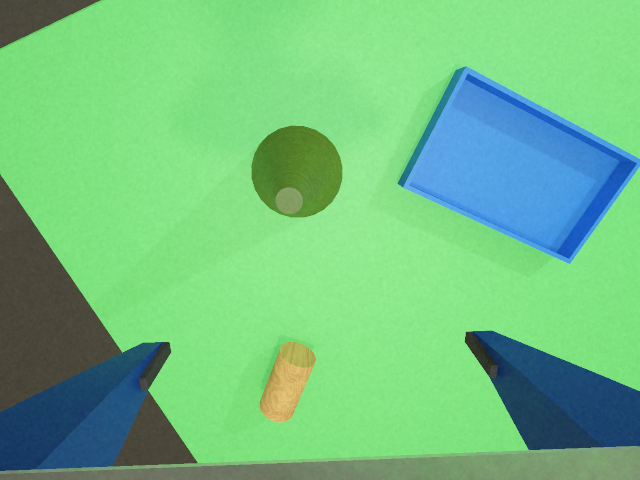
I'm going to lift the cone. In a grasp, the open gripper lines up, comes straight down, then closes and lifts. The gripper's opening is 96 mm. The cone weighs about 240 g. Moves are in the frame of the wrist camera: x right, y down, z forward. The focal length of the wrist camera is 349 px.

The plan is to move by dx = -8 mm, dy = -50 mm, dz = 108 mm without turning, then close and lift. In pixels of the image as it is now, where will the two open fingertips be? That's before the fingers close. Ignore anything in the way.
(230, 215) and (381, 210)

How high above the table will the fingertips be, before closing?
107 mm

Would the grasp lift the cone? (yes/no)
no

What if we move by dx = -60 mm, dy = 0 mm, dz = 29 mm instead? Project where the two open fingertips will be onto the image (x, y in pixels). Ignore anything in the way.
(53, 325) and (289, 316)

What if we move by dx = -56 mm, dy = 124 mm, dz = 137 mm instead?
(173, 461) and (307, 455)

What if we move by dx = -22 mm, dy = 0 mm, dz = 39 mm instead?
(160, 318) and (378, 311)

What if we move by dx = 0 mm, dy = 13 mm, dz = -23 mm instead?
(132, 423) and (501, 410)

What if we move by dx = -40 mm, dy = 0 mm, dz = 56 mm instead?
(138, 311) and (335, 304)

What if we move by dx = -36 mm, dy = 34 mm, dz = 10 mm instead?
(81, 435) and (352, 424)

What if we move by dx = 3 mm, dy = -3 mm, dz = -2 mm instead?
(178, 337) and (476, 326)

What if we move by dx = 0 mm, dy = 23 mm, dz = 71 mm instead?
(228, 348) and (409, 341)
